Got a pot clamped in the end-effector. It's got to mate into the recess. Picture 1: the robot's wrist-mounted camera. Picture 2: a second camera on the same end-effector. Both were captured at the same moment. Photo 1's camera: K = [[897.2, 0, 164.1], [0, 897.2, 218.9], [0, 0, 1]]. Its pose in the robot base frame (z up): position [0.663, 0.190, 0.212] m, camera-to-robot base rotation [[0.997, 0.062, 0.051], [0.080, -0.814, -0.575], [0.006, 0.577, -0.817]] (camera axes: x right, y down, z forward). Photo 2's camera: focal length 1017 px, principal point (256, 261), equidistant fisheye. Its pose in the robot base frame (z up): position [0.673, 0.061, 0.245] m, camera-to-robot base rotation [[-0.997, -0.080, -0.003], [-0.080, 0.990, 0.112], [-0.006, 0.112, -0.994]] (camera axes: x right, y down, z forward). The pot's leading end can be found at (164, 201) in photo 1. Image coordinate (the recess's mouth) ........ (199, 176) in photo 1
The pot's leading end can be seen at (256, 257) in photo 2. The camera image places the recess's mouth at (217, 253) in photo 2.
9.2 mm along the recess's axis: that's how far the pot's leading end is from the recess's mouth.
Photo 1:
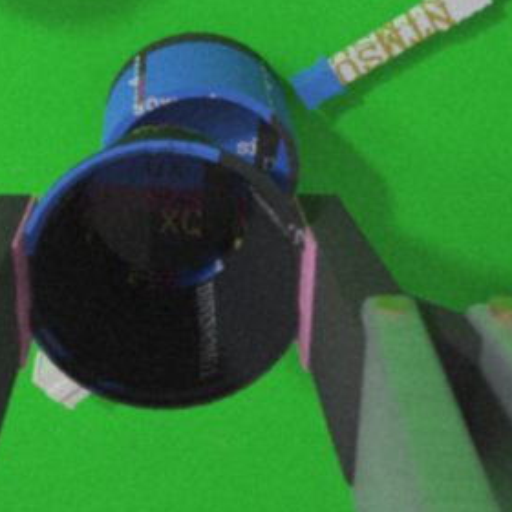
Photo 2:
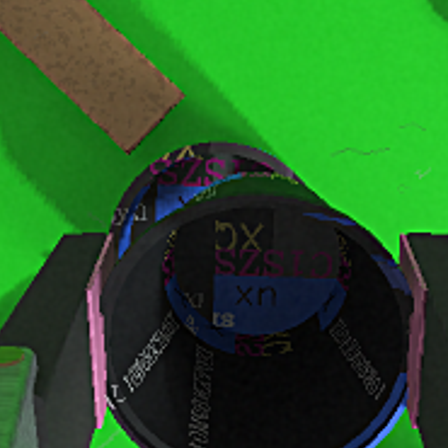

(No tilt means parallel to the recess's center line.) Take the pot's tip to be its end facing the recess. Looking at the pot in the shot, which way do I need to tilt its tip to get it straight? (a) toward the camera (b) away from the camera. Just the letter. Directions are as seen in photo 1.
a
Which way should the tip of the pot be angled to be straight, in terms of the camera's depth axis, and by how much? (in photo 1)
Toward the camera, 14.4°
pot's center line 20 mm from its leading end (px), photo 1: (164, 235)
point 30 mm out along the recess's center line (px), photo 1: (205, 259)
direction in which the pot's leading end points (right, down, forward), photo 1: [0.00, -0.36, 0.93]
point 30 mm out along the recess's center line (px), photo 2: (209, 271)
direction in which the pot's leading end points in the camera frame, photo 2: [0.00, -0.36, 0.93]
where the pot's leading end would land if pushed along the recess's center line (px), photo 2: (256, 252)
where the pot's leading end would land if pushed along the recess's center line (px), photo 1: (164, 177)
